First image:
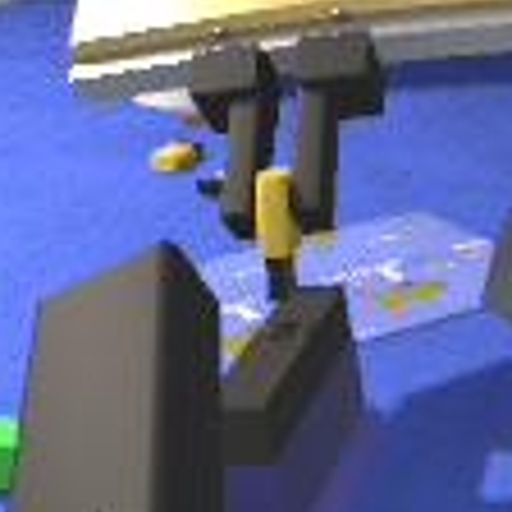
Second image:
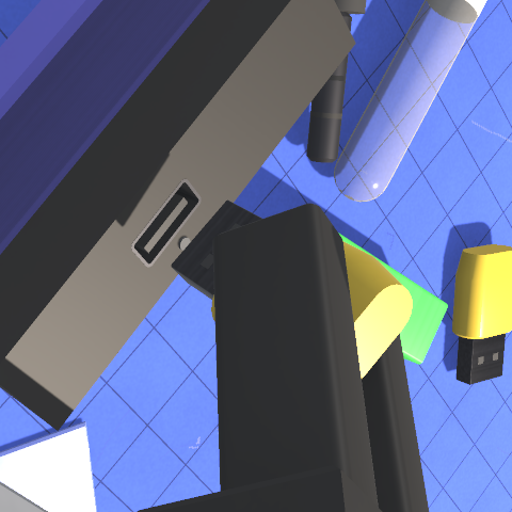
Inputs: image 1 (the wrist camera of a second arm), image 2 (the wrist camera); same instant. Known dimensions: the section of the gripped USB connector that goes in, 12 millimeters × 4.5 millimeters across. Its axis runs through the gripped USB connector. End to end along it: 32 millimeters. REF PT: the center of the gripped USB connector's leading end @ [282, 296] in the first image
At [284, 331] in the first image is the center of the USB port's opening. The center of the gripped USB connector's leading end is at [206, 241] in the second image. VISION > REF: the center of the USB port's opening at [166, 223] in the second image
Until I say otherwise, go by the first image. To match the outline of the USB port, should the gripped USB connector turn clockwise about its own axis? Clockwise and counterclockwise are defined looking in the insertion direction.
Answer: yes
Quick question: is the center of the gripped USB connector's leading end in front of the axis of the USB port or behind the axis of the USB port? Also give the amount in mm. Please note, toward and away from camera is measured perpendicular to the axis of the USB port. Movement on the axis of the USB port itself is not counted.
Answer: 0.0 mm
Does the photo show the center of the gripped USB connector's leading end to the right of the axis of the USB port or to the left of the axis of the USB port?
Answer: right
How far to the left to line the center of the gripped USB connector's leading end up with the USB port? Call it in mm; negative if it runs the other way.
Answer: +1.3
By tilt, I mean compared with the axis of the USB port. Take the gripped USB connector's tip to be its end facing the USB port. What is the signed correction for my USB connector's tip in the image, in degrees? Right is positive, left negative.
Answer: 7°
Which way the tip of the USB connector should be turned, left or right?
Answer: It should be turned to the right.
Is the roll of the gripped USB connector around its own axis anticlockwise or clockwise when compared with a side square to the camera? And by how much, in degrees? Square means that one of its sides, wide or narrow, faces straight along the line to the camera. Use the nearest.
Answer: Unclear from this view: somewhere between 54° clockwise and 8° clockwise. I'd look again from closer, or from another side.
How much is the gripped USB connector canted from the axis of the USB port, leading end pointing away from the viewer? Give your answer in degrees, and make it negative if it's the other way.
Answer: -5
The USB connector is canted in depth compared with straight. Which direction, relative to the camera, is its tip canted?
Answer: Toward the camera
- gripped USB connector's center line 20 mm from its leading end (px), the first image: [278, 220]
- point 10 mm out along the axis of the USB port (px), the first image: [277, 296]
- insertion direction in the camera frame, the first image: [0.21, 0.83, 0.51]
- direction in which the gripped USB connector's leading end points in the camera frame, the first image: [0.08, 0.89, 0.45]
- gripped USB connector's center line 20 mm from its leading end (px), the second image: [298, 296]
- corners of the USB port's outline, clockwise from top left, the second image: [184, 180], [199, 200], [149, 265], [132, 246]
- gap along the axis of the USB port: 9.8 mm
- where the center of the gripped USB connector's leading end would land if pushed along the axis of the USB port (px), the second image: [161, 220]
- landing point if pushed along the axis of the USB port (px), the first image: [289, 330]
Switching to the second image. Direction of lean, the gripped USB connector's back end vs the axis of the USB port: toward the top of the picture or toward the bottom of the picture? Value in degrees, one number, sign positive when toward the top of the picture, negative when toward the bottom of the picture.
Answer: -5
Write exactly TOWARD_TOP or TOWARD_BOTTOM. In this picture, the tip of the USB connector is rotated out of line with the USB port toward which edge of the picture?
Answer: TOWARD_TOP
